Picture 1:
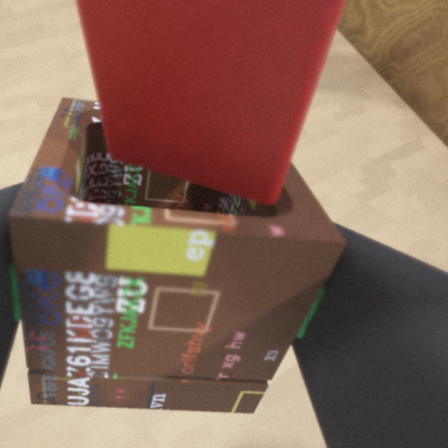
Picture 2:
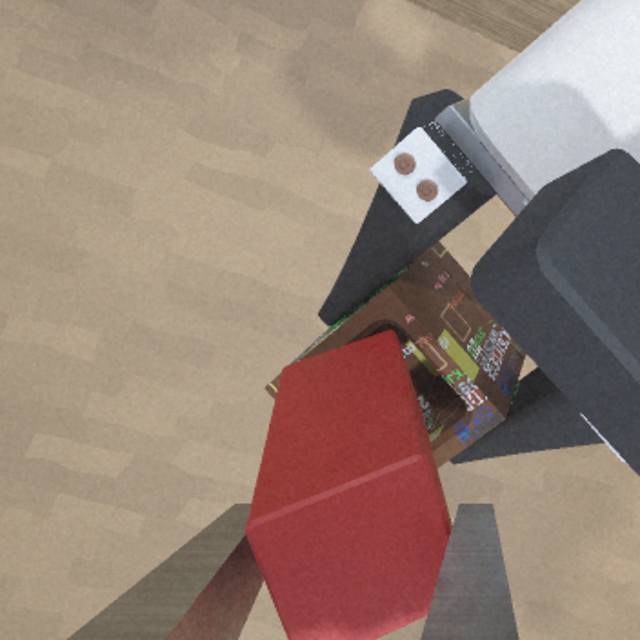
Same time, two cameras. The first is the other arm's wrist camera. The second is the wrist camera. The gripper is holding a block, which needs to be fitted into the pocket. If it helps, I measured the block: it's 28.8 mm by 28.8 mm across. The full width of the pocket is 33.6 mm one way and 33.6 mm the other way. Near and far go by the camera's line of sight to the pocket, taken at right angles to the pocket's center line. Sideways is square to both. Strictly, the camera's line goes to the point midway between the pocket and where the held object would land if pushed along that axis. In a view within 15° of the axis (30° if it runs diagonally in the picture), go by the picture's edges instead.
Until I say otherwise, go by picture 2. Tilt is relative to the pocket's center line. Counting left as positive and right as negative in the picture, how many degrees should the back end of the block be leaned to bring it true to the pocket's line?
16°
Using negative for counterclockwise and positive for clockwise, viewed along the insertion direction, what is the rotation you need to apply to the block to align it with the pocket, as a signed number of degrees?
-25°
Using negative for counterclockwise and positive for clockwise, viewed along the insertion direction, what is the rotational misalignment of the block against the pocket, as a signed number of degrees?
+25°
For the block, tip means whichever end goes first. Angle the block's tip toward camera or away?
toward
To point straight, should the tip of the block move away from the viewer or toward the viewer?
toward
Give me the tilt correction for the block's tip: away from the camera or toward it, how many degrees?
Toward the camera, 17°
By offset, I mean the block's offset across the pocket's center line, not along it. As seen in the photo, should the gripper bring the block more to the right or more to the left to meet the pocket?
It should bring it more to the right.
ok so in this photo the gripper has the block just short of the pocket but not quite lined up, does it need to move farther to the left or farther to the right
farther to the right
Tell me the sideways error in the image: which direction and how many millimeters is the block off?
Left, 7.0 mm
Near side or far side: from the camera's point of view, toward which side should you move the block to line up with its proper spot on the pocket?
Far side
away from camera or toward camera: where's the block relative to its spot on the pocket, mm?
toward camera, 0.9 mm
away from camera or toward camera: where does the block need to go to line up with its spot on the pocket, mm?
away from camera, 0.9 mm
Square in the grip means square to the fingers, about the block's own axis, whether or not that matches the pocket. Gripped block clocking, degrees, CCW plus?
+15°
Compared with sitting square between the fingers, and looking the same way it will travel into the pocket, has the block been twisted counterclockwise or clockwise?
counterclockwise
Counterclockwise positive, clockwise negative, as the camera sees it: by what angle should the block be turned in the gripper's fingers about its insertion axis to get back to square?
-15°
